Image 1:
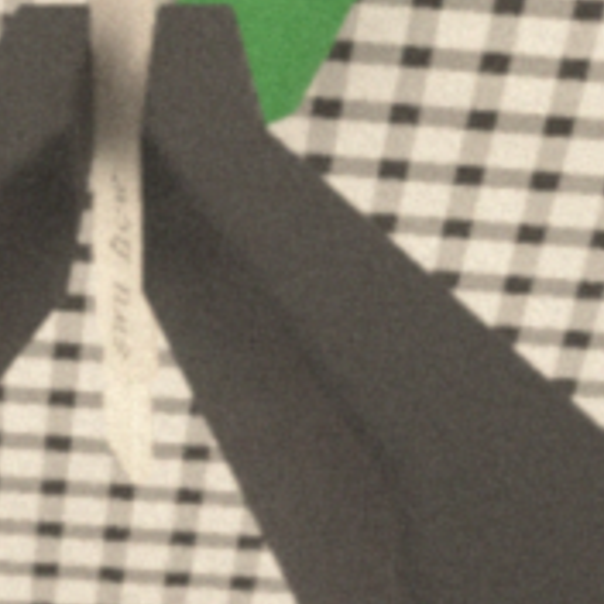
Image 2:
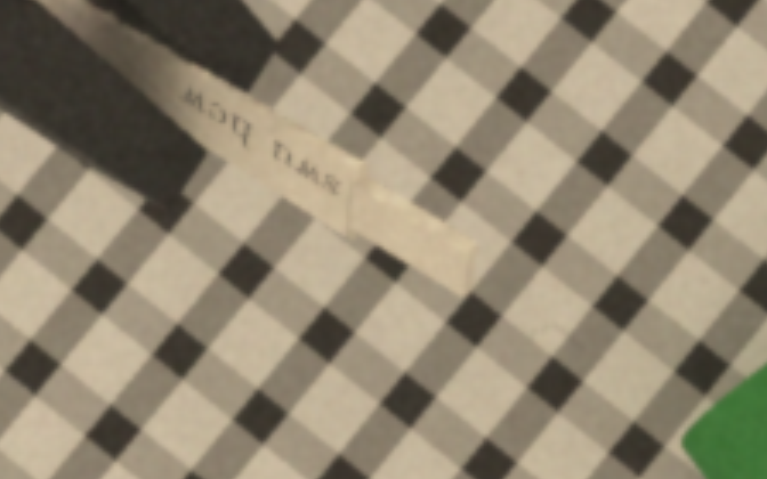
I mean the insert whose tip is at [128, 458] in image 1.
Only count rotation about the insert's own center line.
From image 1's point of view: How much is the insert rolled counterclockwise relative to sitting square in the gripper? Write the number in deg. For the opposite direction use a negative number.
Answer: +26
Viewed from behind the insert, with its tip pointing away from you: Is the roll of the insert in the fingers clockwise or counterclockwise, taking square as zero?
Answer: counterclockwise
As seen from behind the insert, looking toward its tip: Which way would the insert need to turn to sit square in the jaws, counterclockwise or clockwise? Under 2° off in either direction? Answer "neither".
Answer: clockwise
